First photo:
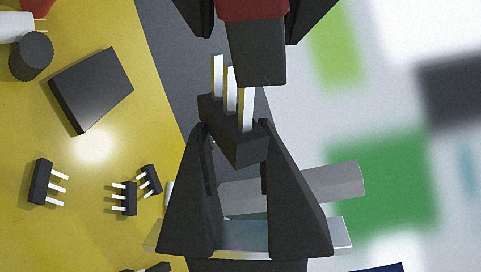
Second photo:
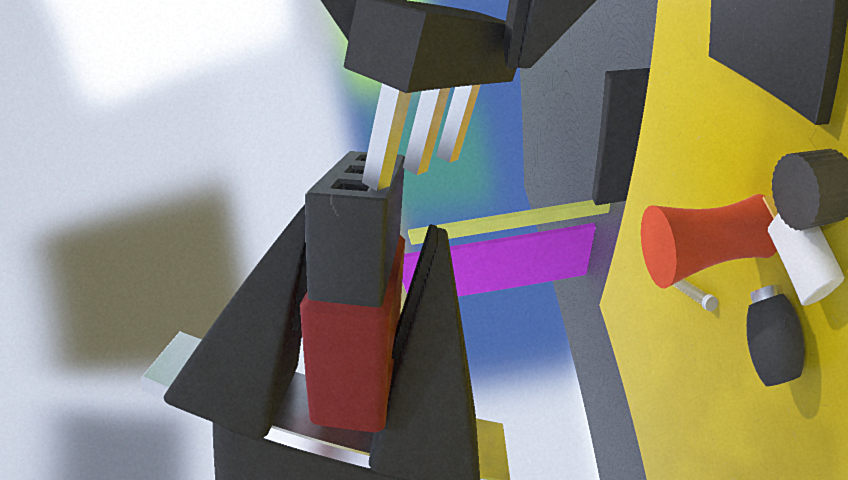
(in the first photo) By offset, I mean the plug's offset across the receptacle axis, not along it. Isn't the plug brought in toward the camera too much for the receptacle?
Yes
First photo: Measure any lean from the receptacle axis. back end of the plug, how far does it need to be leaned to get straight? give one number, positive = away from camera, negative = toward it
+10.1°
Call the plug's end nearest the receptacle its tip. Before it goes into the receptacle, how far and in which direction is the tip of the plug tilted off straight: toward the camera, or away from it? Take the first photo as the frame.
10.1° away from the camera
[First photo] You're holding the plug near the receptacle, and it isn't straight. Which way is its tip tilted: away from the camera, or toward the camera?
away
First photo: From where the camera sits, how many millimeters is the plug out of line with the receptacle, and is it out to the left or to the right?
11.0 mm, to the left
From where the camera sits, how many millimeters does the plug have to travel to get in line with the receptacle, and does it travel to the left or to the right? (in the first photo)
11.0 mm, to the right
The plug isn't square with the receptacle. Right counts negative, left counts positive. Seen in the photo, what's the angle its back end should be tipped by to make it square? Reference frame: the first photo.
-10.8°
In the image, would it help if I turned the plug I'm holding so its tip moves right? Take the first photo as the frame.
No
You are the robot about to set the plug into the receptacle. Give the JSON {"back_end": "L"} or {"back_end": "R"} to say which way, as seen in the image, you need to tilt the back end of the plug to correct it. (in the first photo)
{"back_end": "R"}
